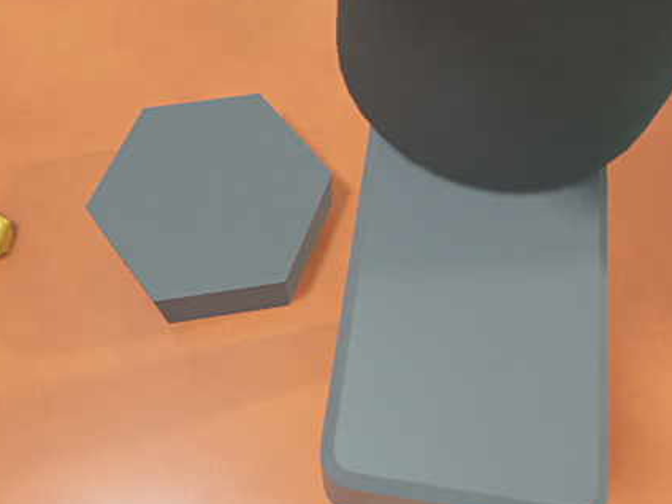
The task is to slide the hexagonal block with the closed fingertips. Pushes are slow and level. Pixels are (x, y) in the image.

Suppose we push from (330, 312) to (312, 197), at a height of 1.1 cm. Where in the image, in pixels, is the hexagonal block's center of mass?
(215, 205)

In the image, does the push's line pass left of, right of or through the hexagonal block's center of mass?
Right of it

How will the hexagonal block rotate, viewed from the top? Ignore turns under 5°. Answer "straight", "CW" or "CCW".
CCW
